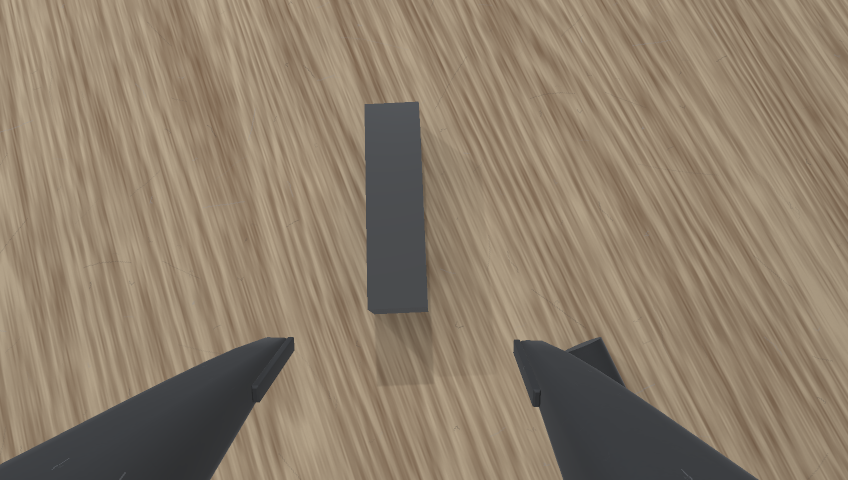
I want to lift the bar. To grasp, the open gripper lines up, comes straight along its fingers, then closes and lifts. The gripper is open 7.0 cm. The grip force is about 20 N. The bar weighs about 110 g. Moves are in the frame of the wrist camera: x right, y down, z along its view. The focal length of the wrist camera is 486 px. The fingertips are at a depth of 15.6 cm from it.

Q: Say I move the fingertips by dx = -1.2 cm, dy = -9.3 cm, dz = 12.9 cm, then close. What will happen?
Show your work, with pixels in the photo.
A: Open fingertips: (332, 137) and (451, 137)
Their height above the table: 3.5 cm
Way in: clear.
Between the pads: nothing. They close 0.4 cm short of it.
Answer: The fingers miss it, and close on air.

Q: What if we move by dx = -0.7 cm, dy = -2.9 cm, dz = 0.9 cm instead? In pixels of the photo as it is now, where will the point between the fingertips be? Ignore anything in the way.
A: (383, 252)

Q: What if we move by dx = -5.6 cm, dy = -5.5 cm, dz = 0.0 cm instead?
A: (228, 171)

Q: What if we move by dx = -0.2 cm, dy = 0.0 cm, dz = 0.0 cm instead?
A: (397, 344)

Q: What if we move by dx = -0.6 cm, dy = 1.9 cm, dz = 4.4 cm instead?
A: (392, 367)

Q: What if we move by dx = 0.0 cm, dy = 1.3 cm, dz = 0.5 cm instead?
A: (404, 380)

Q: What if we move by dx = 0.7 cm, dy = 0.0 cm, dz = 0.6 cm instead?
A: (426, 339)

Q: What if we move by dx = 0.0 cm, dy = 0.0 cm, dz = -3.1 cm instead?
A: (398, 370)
